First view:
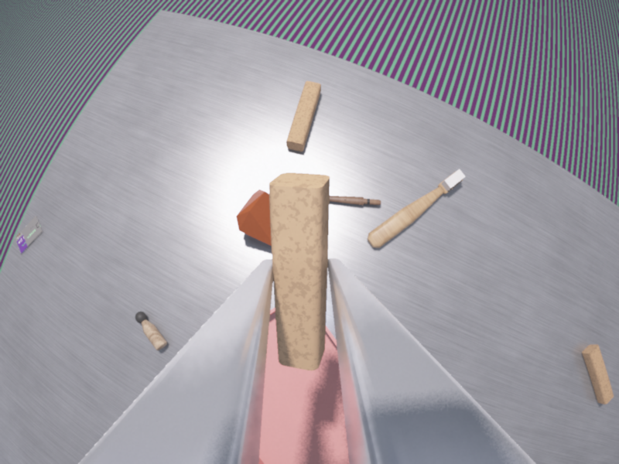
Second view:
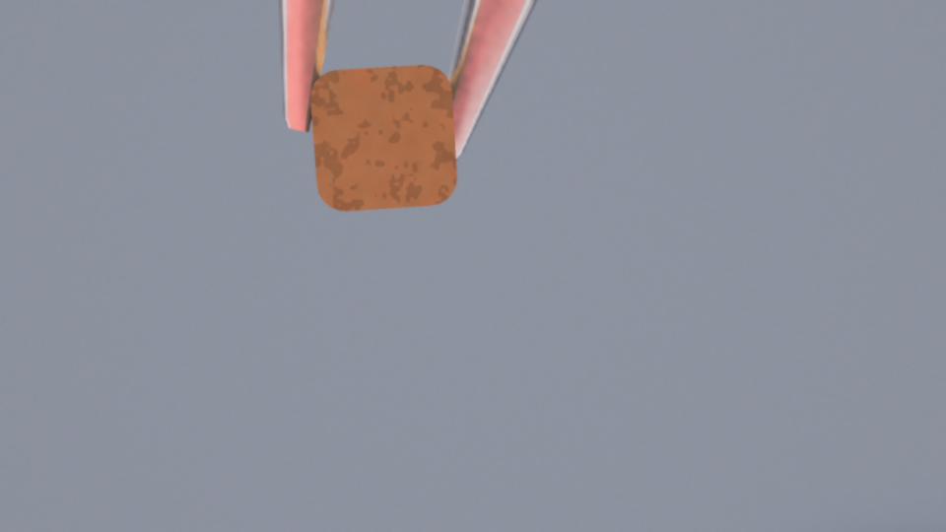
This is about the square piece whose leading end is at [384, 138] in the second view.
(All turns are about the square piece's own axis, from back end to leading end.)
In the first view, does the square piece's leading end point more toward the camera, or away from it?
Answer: away

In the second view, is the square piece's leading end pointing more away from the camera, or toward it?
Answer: toward

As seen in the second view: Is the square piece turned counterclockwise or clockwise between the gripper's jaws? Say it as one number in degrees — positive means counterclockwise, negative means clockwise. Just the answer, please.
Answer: 16
